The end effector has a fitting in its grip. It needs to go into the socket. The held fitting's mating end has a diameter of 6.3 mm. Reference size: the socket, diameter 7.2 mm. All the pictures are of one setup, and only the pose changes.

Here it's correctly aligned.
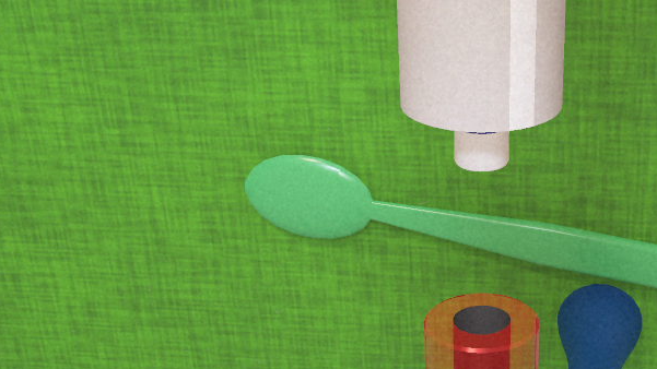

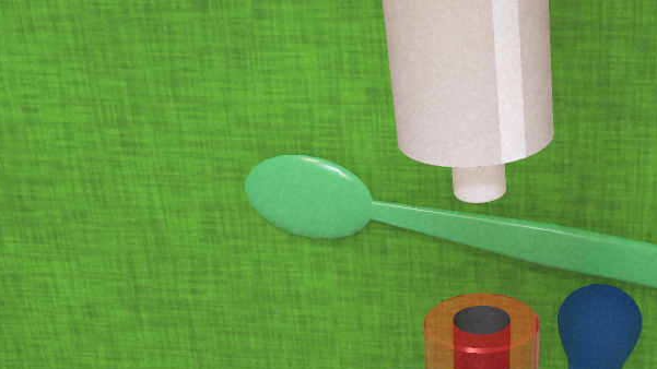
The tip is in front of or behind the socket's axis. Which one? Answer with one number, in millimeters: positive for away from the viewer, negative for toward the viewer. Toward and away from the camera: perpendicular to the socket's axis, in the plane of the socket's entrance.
3
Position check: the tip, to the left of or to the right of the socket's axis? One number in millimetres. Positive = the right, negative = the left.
0
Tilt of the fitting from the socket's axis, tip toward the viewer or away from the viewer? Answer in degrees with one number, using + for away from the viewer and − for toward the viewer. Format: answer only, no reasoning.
0
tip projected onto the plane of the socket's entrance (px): [480, 309]

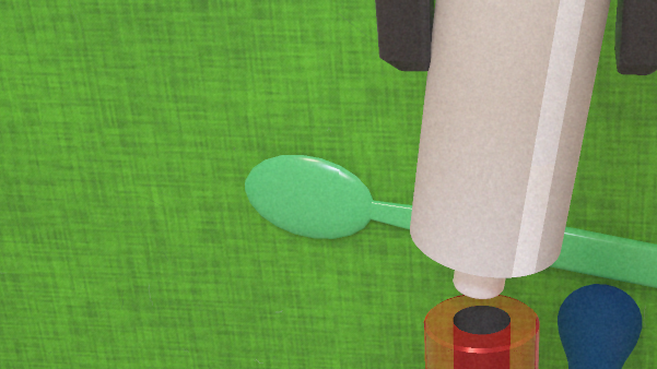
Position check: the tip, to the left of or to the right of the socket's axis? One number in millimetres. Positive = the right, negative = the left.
0
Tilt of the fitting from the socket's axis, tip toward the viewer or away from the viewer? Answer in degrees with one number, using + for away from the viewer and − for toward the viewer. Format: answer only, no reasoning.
4
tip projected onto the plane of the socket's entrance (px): [478, 319]

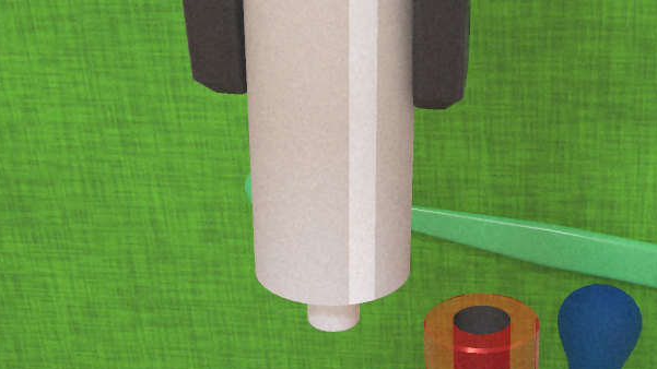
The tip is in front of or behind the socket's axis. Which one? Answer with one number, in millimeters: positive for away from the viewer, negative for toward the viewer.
-1
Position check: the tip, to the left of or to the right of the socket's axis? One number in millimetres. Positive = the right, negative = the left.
-18
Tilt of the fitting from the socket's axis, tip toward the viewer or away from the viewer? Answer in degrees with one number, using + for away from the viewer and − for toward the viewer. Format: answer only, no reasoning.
0
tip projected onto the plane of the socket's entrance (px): [334, 328]

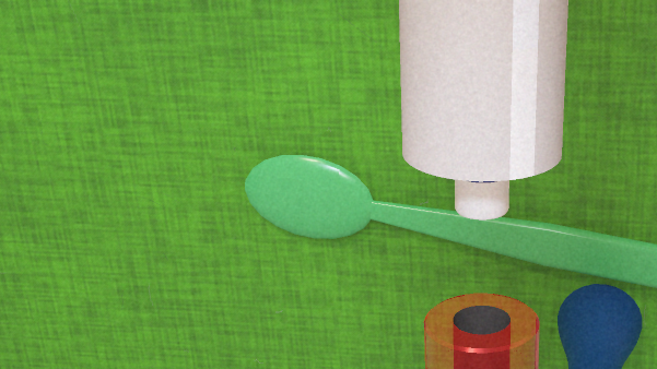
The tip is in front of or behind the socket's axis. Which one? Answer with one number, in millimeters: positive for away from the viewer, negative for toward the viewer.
-1
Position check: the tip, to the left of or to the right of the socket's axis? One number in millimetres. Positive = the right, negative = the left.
0
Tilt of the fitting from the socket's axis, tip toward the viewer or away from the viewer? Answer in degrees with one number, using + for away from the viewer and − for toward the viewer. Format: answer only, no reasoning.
-2
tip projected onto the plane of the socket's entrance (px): [481, 325]

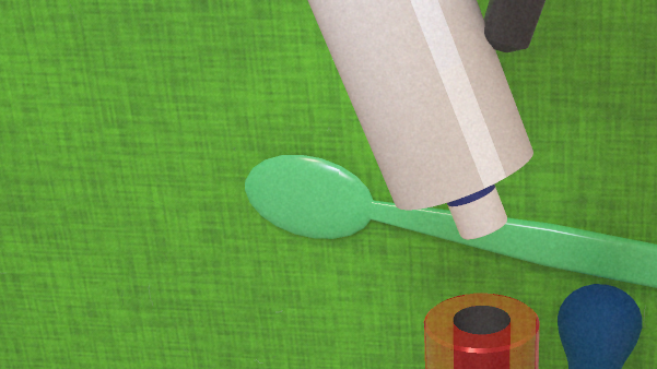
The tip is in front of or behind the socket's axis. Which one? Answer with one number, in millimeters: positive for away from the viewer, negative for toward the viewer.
6
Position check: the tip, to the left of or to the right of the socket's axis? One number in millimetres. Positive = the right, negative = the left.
0
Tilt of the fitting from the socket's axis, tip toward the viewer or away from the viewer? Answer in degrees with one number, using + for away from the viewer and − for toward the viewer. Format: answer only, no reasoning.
-8
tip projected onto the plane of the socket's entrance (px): [484, 297]

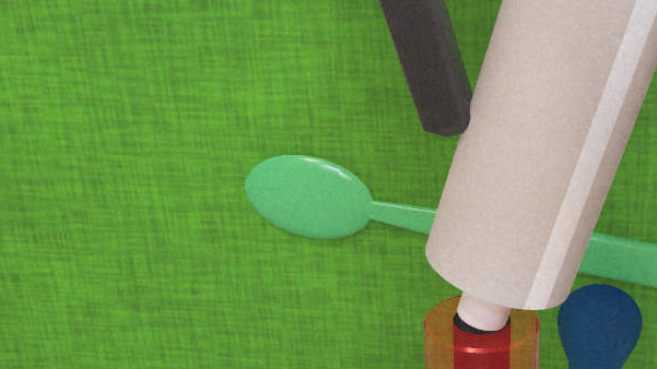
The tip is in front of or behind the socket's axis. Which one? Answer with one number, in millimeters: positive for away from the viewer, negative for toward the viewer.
-1
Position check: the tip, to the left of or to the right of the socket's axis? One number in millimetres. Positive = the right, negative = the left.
0
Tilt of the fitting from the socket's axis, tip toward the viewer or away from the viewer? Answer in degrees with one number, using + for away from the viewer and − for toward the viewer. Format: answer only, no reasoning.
-1
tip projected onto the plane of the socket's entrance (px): [481, 324]
